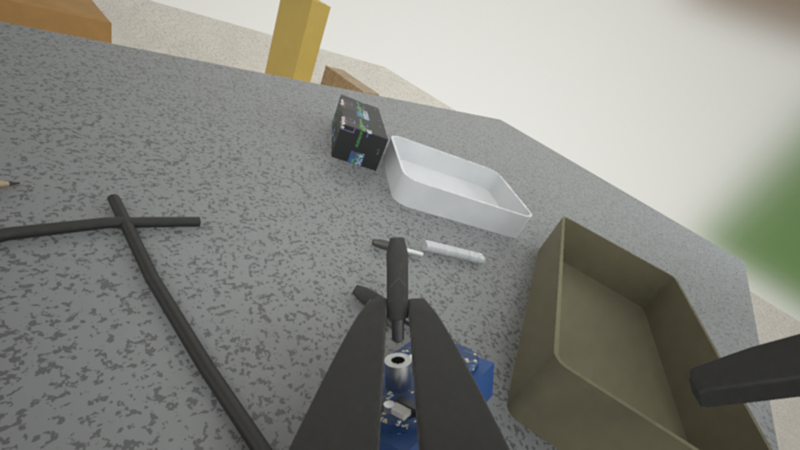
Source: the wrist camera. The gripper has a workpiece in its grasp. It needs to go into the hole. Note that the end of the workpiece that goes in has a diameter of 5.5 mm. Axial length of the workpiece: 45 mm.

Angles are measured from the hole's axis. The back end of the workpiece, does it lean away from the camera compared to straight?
Yes
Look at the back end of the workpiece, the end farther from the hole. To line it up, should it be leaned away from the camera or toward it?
Toward it
